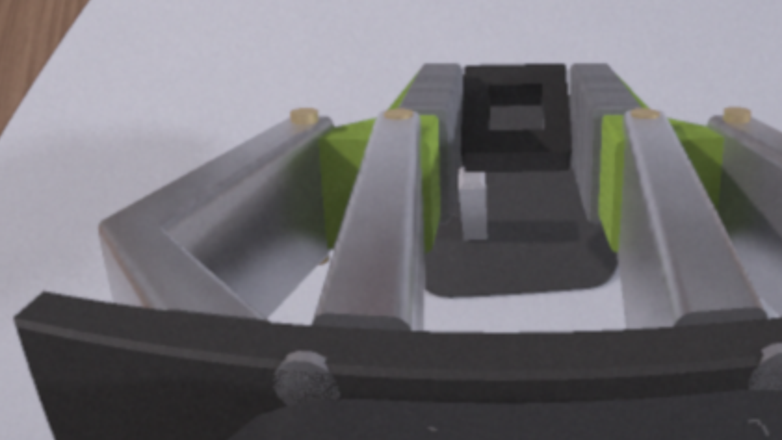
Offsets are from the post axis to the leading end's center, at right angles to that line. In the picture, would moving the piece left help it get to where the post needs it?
Yes

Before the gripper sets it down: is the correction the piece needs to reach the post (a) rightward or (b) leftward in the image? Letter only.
b

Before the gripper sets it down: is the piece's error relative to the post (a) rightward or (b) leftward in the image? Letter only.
a

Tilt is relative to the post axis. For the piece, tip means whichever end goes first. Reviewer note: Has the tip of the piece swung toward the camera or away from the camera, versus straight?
The tip has swung 4° away from the camera.

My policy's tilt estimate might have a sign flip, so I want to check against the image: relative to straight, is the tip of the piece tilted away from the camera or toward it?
The tip is tilted away from the camera.

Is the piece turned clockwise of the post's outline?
Yes.

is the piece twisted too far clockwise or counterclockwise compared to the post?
clockwise
